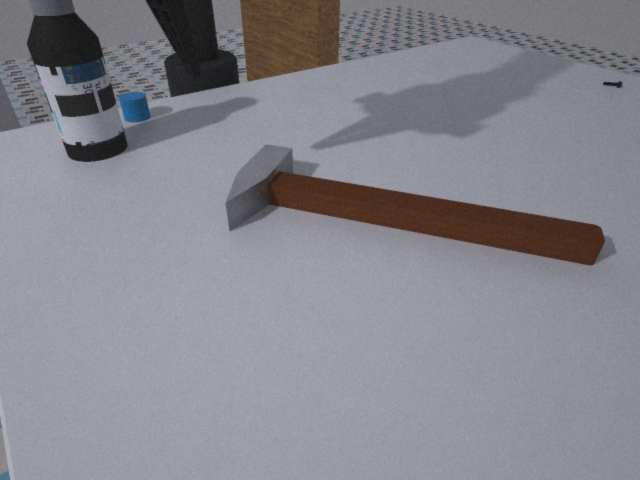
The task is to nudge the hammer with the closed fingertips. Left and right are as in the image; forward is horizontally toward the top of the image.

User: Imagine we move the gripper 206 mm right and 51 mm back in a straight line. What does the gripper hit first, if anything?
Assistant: Nothing
